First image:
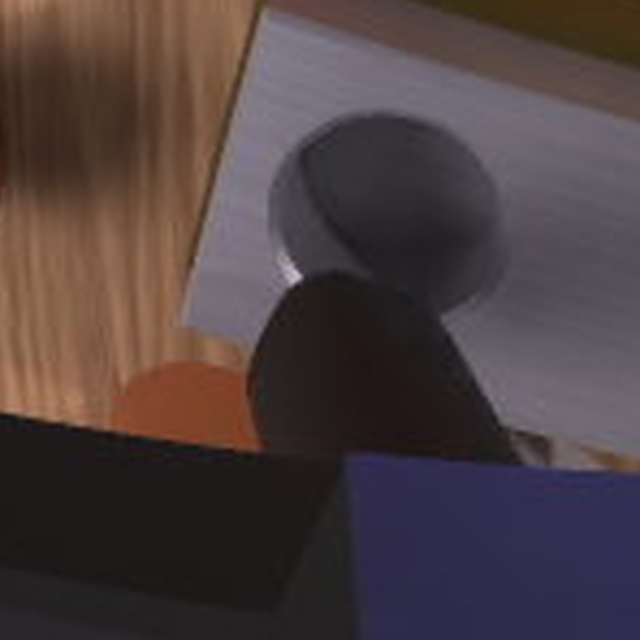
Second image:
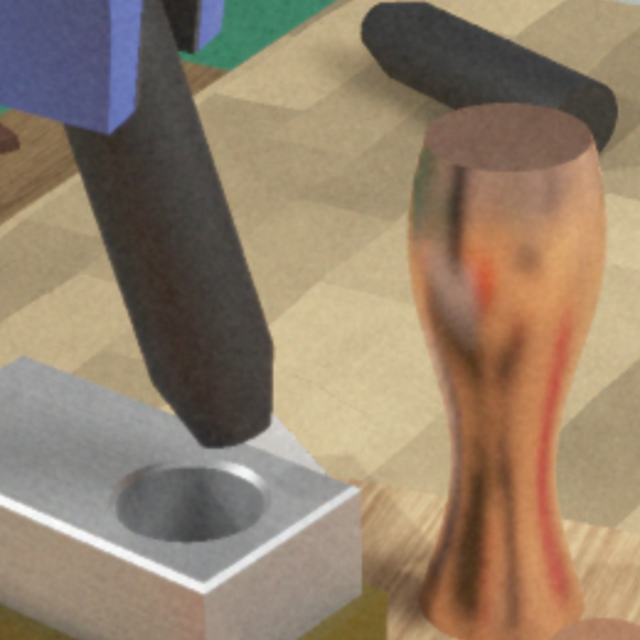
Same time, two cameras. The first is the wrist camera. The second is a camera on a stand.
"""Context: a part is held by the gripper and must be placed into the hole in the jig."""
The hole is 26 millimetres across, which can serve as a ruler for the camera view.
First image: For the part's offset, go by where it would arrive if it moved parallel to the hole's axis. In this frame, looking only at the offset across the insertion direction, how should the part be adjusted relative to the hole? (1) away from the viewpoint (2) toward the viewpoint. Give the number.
2
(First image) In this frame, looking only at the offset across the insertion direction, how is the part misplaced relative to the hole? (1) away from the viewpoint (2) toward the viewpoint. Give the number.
1
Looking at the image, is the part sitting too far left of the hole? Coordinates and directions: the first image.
Yes
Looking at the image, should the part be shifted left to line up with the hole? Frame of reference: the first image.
No
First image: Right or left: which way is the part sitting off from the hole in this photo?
left
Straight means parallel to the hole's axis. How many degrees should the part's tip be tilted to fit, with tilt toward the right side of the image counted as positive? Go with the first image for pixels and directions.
16°
